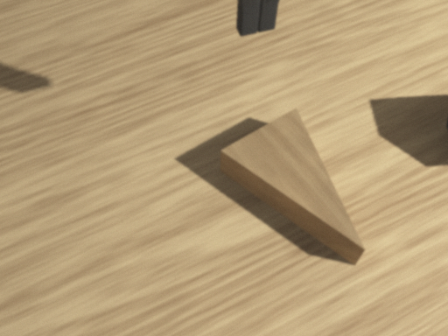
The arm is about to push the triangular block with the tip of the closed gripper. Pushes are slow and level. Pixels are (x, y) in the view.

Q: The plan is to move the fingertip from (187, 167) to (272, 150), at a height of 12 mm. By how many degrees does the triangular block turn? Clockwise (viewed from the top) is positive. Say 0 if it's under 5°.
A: 35
